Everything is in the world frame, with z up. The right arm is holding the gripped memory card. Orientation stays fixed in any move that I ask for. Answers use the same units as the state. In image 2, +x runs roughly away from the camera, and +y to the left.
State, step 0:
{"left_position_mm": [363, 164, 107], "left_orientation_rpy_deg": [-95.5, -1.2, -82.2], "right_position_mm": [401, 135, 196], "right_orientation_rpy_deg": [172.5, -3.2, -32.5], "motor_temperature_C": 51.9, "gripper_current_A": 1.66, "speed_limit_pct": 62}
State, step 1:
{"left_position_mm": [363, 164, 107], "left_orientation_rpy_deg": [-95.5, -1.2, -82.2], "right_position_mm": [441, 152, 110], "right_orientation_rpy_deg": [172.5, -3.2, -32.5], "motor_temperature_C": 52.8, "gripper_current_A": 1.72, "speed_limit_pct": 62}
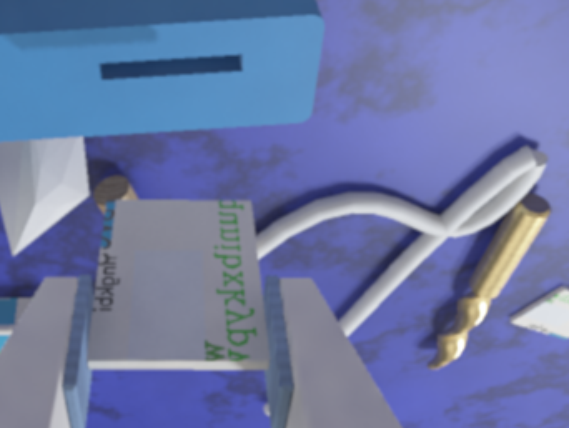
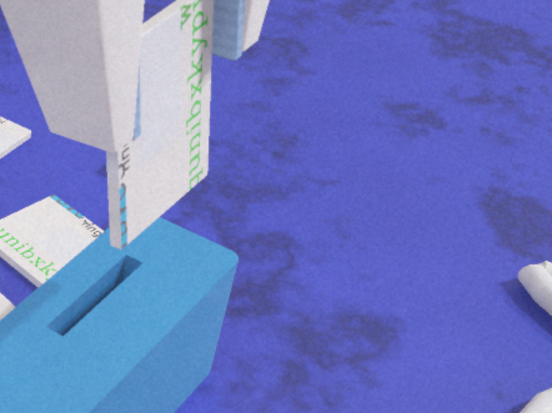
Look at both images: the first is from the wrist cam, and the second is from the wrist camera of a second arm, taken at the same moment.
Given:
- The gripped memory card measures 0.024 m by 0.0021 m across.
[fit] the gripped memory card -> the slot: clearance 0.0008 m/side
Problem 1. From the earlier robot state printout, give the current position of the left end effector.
[363, 164, 107]
